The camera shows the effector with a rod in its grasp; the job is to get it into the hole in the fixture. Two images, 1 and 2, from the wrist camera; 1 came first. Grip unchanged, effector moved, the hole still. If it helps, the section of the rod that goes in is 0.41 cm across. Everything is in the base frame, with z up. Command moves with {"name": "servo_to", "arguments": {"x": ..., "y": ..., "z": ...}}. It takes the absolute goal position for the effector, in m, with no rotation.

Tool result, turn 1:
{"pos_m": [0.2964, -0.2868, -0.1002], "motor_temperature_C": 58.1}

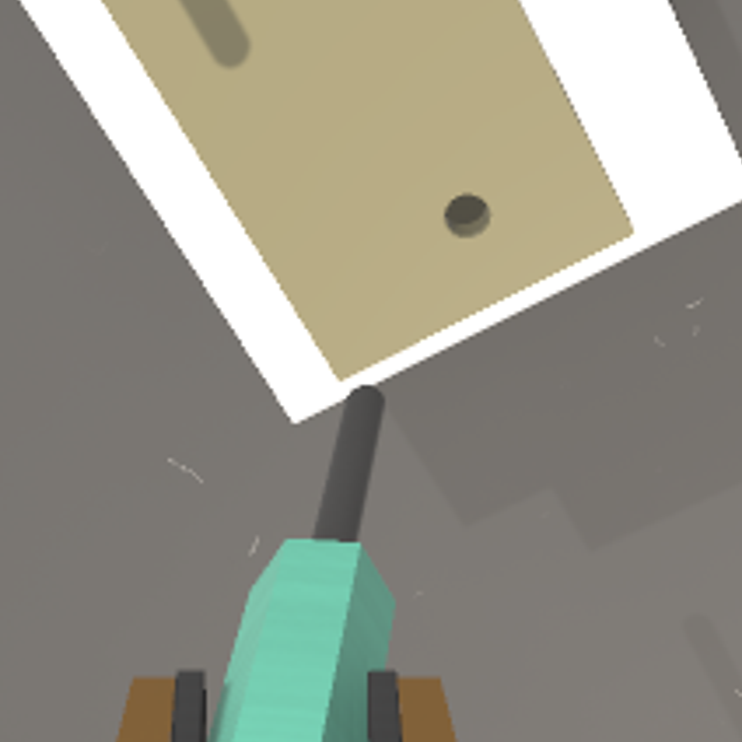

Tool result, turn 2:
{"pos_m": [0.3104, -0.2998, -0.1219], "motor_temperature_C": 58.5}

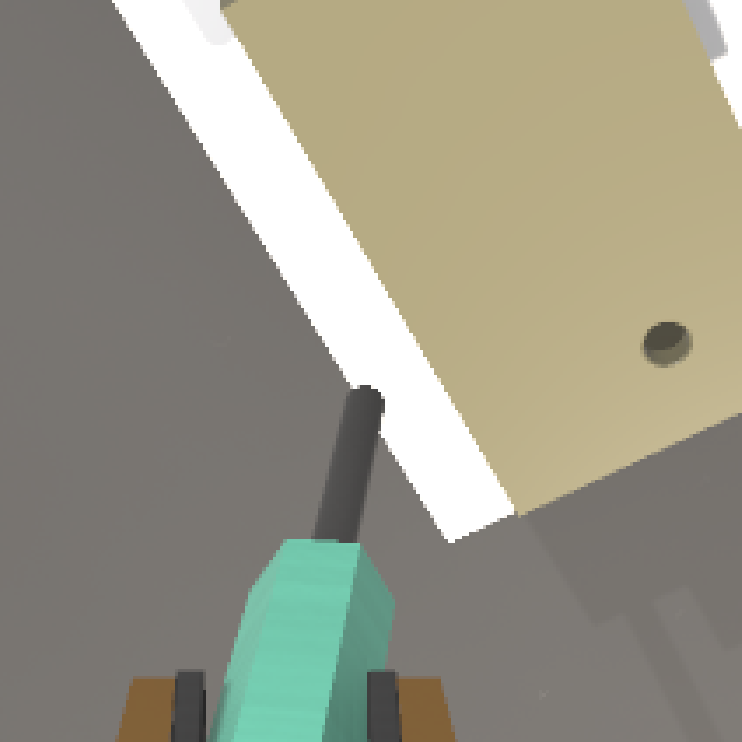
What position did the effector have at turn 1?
[0.2964, -0.2868, -0.1002]

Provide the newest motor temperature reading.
58.5 C

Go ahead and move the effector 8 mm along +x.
{"name": "servo_to", "arguments": {"x": 0.3184, "y": -0.2998, "z": -0.1219}}
